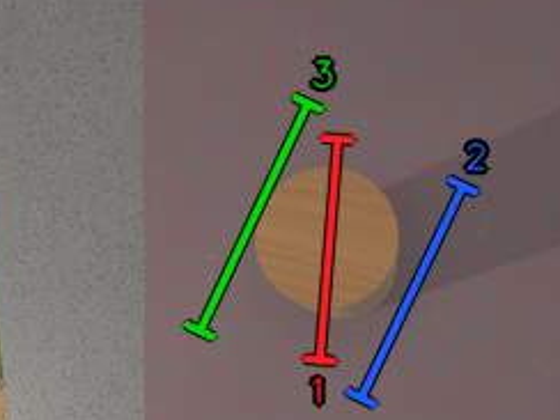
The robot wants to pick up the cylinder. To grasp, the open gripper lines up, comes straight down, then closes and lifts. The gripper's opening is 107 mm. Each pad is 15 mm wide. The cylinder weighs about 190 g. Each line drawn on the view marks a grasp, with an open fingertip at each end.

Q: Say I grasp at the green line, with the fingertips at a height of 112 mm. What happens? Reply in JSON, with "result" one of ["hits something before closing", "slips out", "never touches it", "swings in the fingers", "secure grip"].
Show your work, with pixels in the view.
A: Open fingertips: (200, 330) and (307, 103)
Way in: clear.
Between the pads: nothing. They close 6 mm short of it.
Answer: {"result": "never touches it"}
